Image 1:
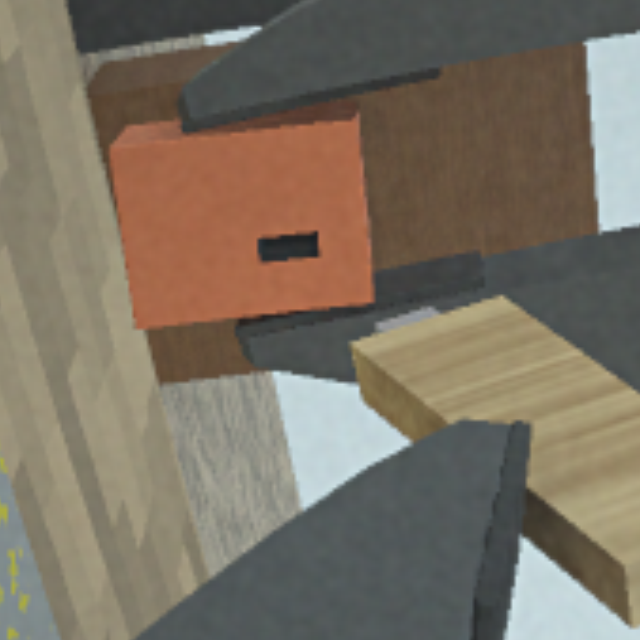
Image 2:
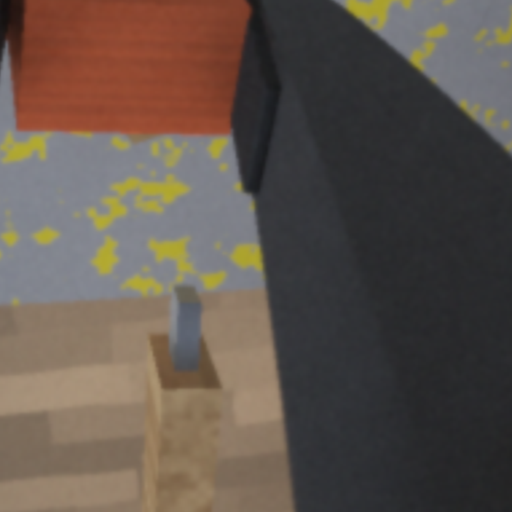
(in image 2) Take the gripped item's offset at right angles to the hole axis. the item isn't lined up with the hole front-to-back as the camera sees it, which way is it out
forward, toward the camera
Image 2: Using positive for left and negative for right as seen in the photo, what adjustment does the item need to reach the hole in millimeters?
+9.1 mm
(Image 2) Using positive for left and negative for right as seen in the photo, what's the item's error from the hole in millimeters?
-9.1 mm
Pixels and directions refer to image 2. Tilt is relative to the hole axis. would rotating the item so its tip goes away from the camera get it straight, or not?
no
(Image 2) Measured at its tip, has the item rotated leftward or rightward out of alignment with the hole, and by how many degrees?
Leftward, 6.5°
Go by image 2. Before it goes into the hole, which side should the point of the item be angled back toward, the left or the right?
It should be angled back toward the right.
